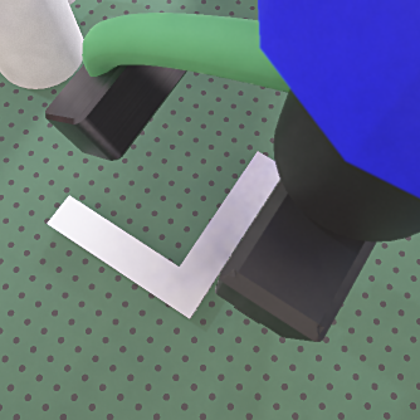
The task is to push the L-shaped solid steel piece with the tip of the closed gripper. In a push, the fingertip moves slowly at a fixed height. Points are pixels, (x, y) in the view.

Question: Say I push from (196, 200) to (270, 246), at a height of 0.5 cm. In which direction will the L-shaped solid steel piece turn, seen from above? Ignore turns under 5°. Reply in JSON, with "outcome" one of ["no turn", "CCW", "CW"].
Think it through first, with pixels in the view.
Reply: In the view, it goes mostly right.
The center of mass is at (178, 238).
The push's line passes above the center of mass.
Pushing right, above the center of mass, turns it clockwise.
Answer: {"outcome": "CW"}
